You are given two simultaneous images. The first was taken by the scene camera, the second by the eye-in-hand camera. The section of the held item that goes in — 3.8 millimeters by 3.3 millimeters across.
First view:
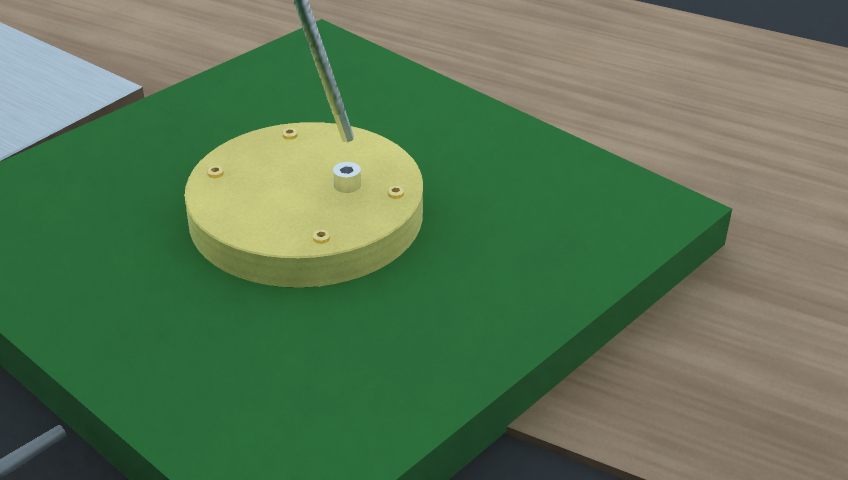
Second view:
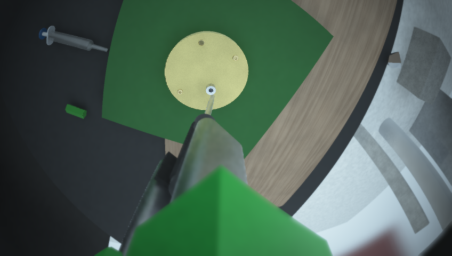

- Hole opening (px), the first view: [346, 169]
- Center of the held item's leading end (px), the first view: [348, 139]
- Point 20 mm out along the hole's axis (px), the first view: [344, 110]
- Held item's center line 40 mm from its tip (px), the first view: [307, 19]
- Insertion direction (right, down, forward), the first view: [-0.01, 0.79, 0.61]
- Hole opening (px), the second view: [210, 90]
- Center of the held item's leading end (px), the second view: [212, 96]
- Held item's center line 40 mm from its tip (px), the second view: [207, 114]
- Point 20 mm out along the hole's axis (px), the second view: [211, 102]
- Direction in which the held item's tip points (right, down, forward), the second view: [0.00, -0.43, 0.90]
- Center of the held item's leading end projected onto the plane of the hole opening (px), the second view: [212, 91]
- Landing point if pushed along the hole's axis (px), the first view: [349, 167]
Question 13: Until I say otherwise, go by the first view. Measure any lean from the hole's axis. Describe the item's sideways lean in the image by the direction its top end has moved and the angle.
Left, 14°
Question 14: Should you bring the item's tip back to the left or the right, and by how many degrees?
The left, 14°
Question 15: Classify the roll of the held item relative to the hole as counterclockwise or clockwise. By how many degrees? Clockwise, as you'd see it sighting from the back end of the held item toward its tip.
Hard to tell from this view: somewhere between 35 deg clockwise and 2 deg clockwise. A closer look or another angle would help.
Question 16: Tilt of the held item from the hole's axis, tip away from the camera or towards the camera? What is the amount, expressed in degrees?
Away, 1 deg
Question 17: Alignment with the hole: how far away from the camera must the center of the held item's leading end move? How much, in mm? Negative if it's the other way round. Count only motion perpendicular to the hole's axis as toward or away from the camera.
-0.8
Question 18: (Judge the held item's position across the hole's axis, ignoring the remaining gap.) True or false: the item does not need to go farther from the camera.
True
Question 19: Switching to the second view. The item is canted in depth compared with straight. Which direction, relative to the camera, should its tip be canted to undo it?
Toward the camera
